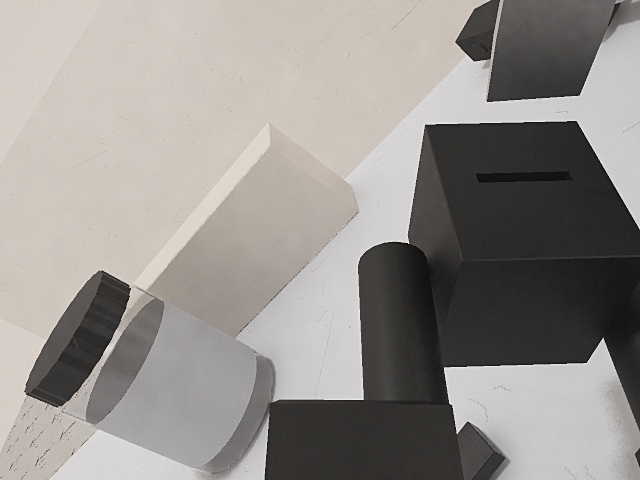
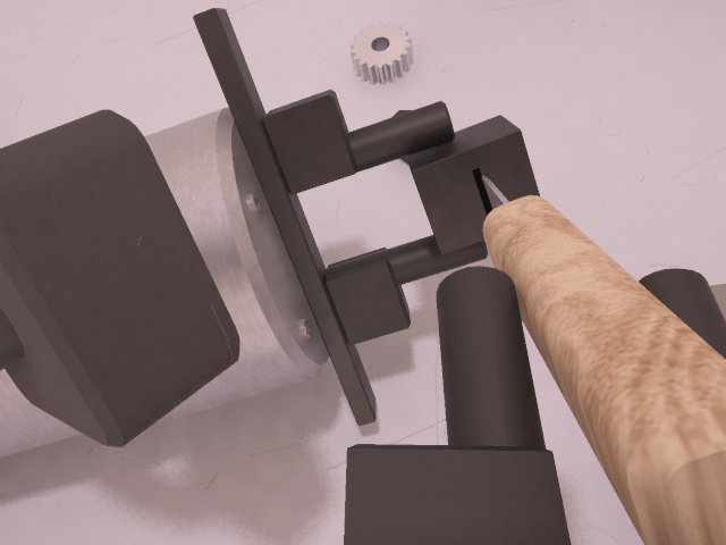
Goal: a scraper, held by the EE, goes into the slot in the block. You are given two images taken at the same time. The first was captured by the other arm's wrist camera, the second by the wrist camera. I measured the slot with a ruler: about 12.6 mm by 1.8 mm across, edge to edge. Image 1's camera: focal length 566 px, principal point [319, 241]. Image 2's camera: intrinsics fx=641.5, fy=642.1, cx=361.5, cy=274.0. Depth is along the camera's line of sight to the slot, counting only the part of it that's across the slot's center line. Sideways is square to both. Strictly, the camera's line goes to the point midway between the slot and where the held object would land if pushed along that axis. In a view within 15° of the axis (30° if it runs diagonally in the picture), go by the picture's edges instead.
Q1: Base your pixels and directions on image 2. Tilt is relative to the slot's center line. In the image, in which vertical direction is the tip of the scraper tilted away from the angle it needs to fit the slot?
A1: Down
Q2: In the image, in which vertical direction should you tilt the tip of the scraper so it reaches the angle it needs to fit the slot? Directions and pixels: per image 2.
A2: Up
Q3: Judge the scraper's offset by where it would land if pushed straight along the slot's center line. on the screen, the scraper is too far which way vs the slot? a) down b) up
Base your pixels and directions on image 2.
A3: b
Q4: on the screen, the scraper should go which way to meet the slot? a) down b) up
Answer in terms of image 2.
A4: a
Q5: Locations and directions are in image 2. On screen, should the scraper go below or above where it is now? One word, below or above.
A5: below
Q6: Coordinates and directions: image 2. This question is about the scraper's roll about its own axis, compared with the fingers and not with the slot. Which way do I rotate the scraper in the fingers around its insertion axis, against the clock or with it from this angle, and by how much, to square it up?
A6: With the clock, 23°
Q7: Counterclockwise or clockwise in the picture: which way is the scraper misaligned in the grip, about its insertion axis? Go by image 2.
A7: counterclockwise
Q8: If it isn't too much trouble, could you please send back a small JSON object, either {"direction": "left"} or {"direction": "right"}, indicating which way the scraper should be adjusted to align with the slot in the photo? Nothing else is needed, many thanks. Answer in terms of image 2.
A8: {"direction": "right"}
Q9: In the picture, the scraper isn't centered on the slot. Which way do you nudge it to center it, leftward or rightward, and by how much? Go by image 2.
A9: Rightward, 0.7 mm
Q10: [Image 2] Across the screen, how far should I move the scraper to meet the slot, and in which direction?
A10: 0.7 mm to the right
